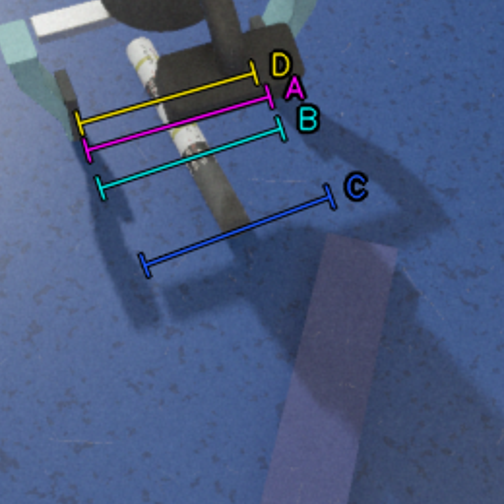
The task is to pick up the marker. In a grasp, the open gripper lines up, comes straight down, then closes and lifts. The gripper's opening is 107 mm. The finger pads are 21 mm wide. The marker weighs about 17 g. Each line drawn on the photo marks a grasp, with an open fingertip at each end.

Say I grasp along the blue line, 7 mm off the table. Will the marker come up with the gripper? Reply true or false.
true
